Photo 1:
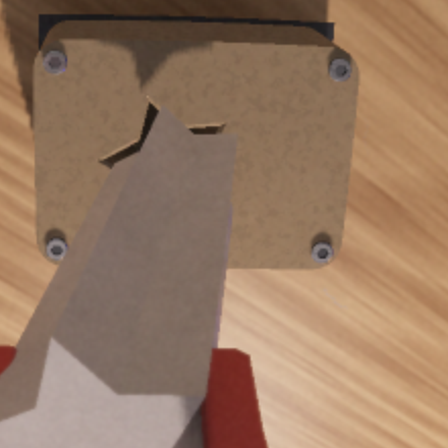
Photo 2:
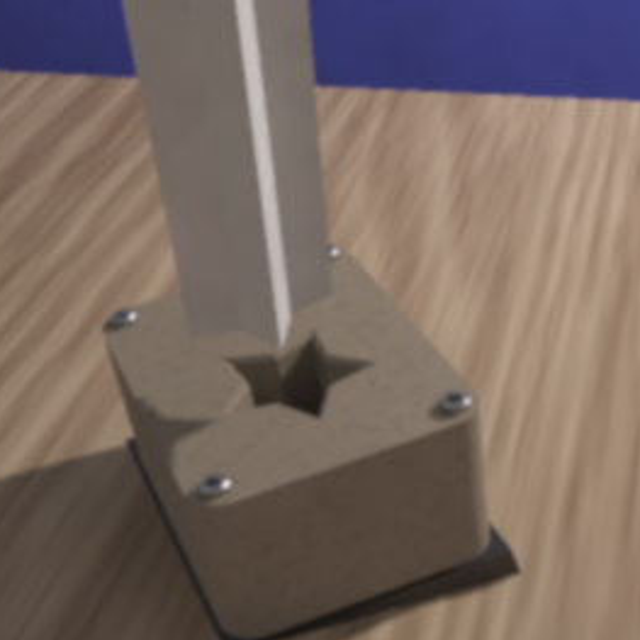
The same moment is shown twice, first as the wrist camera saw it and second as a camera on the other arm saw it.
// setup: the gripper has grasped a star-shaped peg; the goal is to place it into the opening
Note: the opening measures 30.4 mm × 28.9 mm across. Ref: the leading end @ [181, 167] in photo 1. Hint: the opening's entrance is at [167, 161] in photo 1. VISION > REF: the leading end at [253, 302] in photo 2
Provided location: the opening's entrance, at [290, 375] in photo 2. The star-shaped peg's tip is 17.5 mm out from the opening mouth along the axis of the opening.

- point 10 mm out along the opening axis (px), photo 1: [169, 173]
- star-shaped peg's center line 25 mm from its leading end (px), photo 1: [169, 205]
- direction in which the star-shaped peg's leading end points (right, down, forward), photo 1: [0.17, -0.40, 0.90]
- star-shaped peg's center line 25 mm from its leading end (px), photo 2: [237, 192]
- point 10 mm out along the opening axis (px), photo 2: [282, 333]
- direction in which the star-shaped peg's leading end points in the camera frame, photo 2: [0.08, 0.62, 0.78]
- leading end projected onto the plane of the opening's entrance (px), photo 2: [269, 377]
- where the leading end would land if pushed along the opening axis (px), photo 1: [176, 146]
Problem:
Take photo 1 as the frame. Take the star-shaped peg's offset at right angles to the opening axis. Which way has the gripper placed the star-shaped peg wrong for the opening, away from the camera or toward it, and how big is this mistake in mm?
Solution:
Toward the camera, 3.4 mm.
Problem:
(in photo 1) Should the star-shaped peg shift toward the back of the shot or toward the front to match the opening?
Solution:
Toward the back
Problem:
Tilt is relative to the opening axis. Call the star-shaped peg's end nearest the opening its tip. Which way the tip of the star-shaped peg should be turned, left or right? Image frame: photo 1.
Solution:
It should be turned to the left.
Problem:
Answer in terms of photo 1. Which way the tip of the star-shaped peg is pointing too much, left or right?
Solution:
It points too much to the right.
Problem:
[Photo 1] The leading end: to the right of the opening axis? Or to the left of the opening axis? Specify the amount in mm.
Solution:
2.9 mm right
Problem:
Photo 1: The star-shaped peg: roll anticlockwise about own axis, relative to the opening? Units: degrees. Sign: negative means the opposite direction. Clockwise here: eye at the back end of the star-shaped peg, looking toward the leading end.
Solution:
0
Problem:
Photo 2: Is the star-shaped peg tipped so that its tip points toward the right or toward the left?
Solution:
Its tip points toward the left.
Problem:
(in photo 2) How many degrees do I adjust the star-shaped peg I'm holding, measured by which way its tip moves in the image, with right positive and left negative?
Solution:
3°
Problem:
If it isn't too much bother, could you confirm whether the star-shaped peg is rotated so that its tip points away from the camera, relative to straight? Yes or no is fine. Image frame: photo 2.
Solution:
Yes
